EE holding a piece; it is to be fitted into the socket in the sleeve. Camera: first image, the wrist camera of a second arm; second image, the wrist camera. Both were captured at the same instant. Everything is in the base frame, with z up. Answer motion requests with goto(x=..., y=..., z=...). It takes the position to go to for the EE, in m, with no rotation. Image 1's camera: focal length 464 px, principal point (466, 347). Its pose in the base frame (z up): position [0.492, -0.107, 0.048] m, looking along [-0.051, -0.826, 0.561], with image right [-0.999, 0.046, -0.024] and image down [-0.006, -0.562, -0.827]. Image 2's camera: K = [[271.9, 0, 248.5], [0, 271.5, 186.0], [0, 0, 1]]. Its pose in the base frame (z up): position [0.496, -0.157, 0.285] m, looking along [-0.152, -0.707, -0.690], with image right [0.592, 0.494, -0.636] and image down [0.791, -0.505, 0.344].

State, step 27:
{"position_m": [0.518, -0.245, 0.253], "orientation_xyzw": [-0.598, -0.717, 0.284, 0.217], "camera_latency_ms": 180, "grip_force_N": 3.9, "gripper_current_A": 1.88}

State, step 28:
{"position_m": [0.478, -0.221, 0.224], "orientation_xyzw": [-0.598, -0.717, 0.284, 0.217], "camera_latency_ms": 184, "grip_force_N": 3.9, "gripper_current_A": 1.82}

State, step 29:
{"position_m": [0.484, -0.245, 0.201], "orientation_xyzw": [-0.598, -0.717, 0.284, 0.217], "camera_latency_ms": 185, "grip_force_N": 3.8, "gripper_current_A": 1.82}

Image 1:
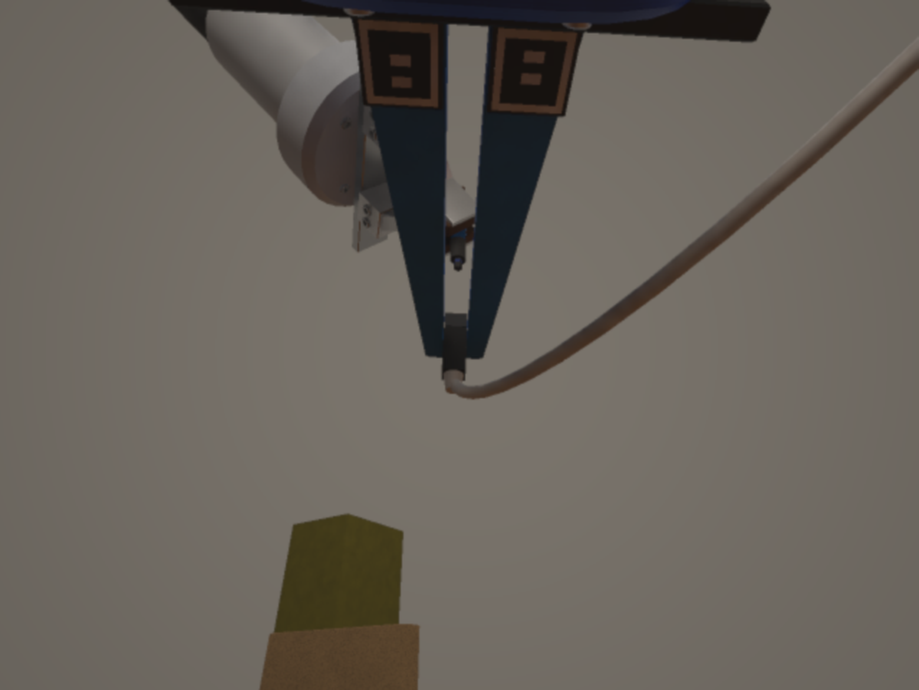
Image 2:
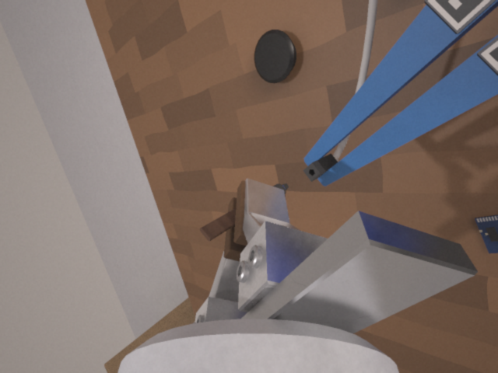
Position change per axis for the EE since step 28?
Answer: [0.006, -0.024, -0.023]
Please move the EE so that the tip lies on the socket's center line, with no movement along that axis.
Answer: goto(x=0.484, y=-0.245, z=0.201)
